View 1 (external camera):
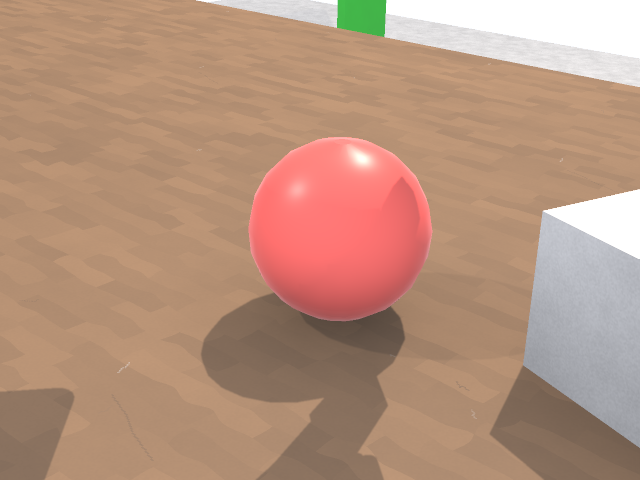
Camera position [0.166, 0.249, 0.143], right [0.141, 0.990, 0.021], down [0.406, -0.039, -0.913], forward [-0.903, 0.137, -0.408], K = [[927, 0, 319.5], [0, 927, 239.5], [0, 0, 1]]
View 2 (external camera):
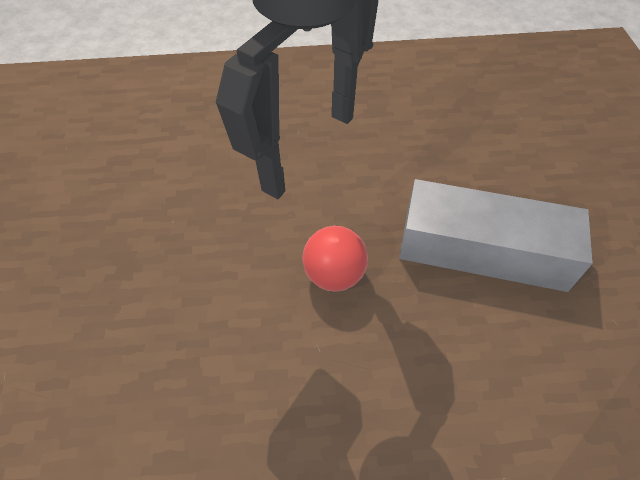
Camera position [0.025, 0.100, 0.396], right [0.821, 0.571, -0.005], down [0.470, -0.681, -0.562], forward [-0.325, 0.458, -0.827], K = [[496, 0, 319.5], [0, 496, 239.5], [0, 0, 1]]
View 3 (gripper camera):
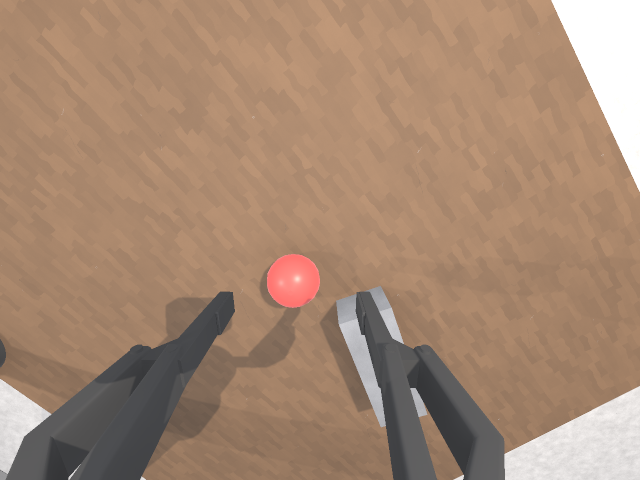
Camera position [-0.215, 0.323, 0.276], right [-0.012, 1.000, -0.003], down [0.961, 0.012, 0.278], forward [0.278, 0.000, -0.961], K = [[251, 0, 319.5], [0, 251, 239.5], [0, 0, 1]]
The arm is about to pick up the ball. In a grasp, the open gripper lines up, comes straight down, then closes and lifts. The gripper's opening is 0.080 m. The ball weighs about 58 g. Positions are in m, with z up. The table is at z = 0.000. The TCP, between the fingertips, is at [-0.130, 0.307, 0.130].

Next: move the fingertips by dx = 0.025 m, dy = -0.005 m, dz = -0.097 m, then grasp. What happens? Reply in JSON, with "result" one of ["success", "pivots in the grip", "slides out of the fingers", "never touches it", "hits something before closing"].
{"result": "success"}

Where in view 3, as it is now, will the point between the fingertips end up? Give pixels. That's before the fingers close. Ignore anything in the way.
[300, 275]

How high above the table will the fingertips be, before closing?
0.033 m

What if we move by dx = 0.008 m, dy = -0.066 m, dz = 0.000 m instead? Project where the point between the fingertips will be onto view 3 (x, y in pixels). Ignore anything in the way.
[196, 310]

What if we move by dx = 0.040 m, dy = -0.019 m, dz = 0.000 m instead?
[268, 352]

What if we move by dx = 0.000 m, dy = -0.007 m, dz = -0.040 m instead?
[291, 275]

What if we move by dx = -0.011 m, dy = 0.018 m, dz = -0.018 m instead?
[322, 275]
